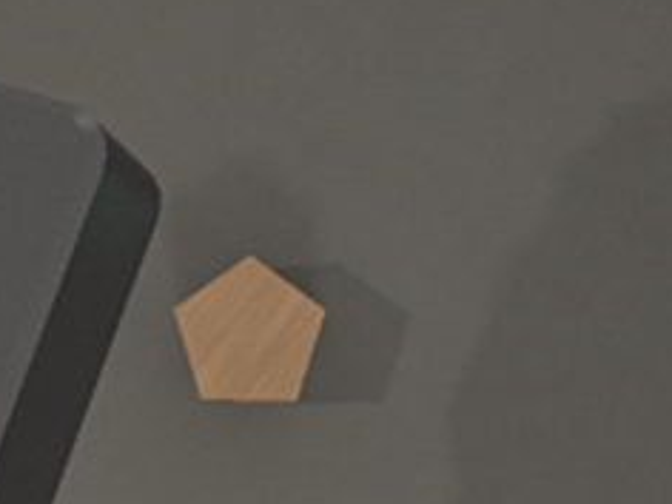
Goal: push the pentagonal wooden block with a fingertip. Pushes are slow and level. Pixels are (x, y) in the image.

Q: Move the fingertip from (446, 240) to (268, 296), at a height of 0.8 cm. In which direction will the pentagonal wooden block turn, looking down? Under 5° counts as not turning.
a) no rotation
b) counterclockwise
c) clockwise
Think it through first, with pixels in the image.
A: In the image, it goes mostly left.
The center of mass is at (249, 339).
The push's line passes above the center of mass.
Pushing left, above the center of mass, turns it counterclockwise.
Answer: b
